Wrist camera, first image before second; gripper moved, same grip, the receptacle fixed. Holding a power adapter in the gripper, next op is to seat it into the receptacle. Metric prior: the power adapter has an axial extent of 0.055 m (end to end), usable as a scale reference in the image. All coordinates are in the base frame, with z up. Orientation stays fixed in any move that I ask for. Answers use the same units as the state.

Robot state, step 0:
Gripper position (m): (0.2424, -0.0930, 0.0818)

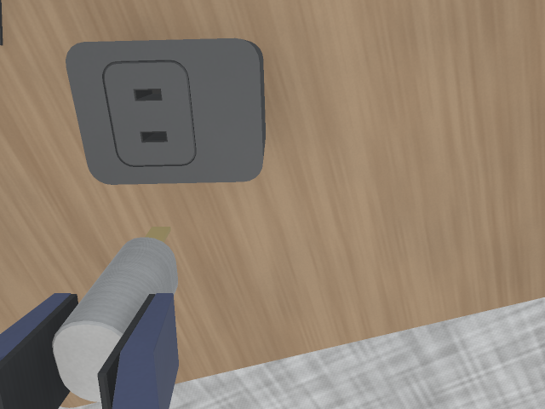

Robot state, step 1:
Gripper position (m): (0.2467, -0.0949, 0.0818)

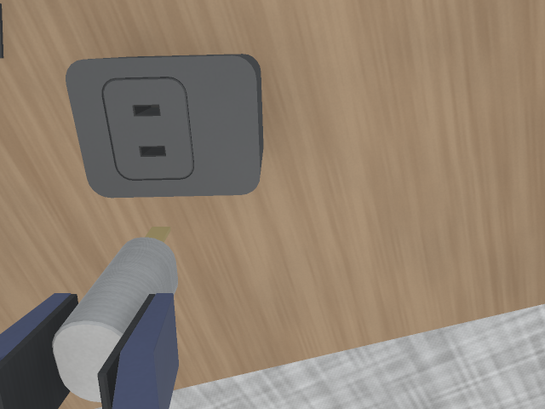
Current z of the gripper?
0.0818 m

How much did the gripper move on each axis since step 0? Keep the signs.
(0.0043, -0.0019, 0.0000)
